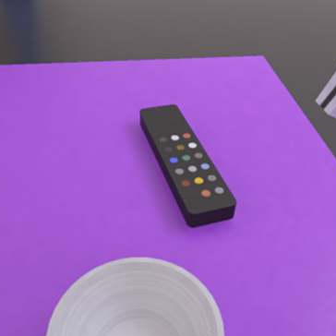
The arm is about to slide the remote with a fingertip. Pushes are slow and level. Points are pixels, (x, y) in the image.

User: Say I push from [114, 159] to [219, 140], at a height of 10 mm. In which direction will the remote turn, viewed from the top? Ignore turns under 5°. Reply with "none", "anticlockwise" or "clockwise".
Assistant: clockwise
